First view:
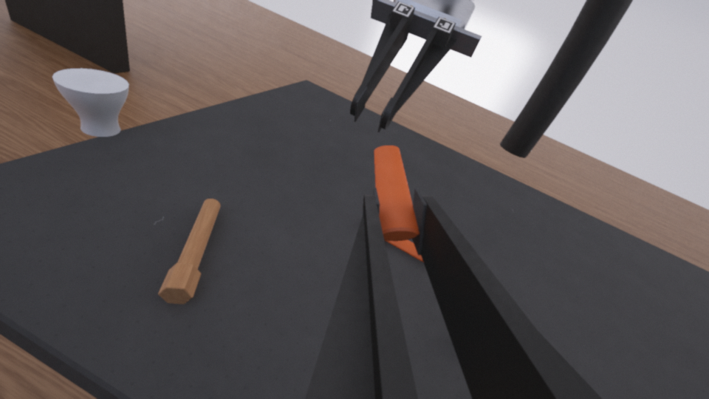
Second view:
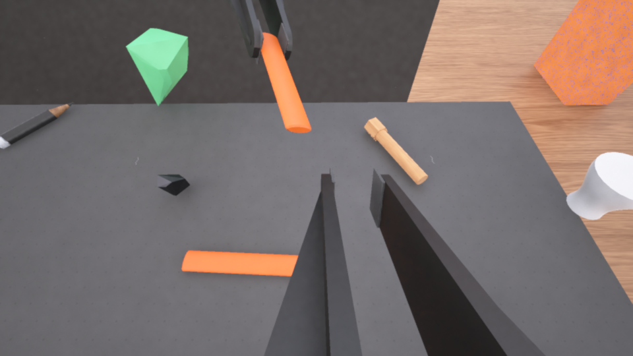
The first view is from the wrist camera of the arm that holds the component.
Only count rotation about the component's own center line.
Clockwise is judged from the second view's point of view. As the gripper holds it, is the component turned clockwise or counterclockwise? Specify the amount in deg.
clockwise, 6.4°
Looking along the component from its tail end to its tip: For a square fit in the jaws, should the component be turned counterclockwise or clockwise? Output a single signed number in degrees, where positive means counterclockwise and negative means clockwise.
-6.4
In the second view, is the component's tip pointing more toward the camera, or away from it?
toward
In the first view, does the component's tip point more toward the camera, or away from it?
away
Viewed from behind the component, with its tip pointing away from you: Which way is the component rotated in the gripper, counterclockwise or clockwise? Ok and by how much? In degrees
counterclockwise, 6.4°
